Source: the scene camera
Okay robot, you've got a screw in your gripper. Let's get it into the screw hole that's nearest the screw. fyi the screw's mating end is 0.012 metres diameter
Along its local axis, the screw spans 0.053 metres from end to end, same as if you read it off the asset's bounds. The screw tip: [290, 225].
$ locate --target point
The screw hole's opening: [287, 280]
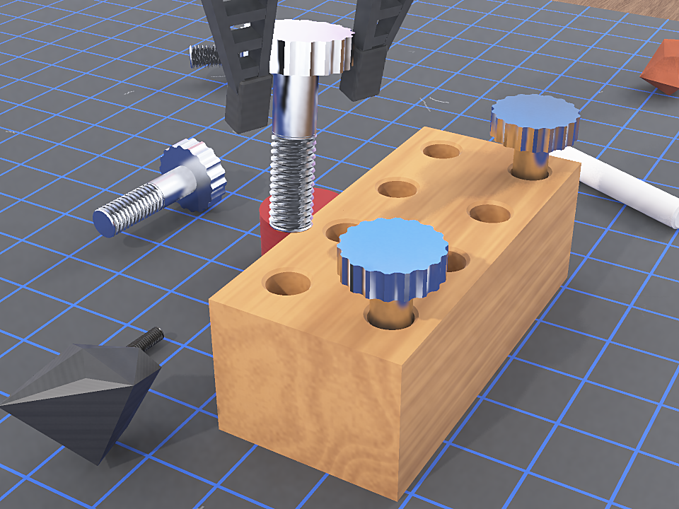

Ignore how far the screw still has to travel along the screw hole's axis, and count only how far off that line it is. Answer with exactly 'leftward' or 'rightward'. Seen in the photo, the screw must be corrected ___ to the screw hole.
leftward
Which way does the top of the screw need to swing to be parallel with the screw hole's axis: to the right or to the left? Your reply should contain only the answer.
left
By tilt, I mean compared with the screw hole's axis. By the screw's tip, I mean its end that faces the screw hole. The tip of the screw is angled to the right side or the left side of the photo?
It is angled to the left side.
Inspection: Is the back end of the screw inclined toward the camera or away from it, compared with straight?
The back end is inclined 8° away from the camera.
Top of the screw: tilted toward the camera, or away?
Away
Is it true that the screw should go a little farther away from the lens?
Yes
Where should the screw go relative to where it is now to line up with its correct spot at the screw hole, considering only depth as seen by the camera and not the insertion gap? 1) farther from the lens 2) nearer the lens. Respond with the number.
1
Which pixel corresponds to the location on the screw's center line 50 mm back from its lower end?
[297, 41]
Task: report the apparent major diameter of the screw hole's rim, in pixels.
46 px
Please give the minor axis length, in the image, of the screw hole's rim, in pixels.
24 px
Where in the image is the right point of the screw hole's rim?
[310, 280]
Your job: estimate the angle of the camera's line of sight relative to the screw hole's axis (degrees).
58 deg
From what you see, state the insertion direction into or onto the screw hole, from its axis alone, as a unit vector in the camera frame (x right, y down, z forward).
[0.00, 0.86, 0.52]
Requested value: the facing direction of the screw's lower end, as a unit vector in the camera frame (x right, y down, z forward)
[-0.05, 0.92, 0.39]
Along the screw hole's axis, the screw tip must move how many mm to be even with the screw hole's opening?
19.4 mm
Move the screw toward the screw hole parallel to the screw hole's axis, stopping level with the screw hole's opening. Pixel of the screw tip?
[292, 285]
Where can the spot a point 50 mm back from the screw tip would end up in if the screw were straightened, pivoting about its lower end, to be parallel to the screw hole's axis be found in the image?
[285, 49]
